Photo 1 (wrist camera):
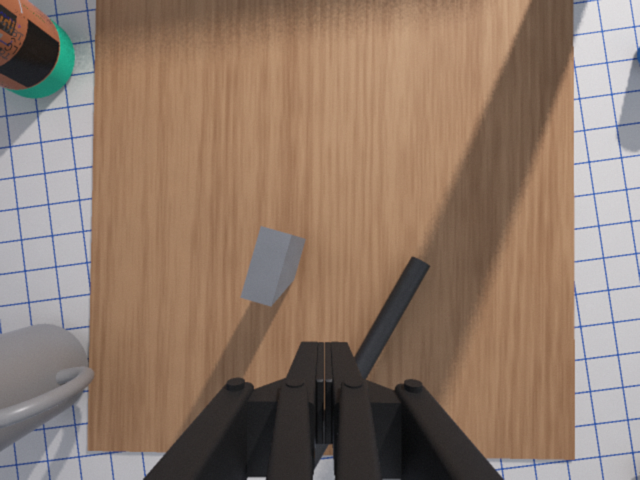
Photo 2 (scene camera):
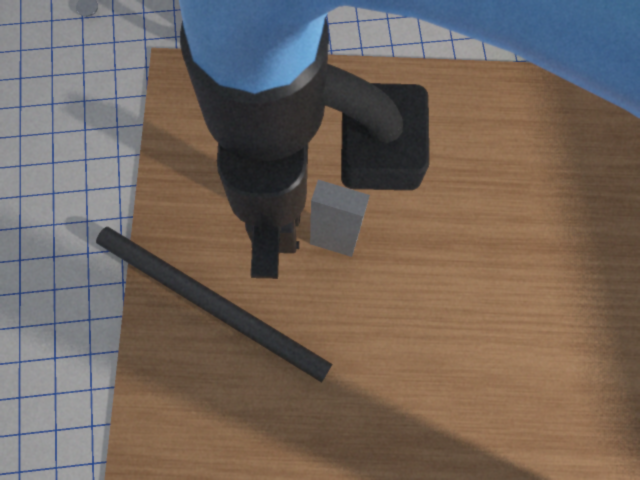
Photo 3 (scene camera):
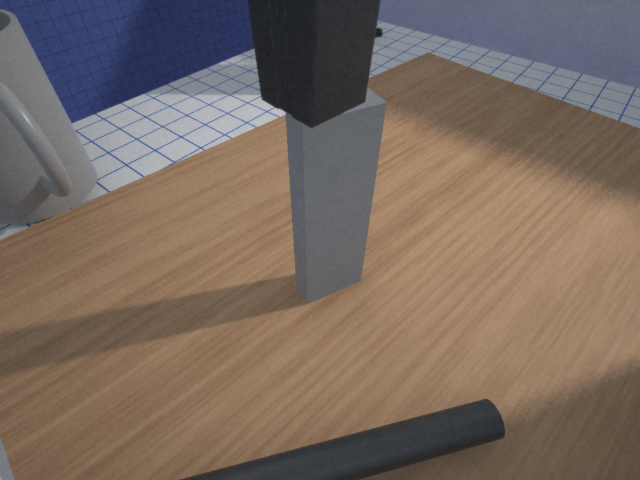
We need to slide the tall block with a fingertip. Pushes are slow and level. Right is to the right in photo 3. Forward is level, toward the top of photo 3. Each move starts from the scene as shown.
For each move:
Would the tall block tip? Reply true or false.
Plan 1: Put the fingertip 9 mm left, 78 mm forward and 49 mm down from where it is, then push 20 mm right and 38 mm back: true
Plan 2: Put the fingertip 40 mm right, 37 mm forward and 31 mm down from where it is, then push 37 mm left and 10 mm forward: true
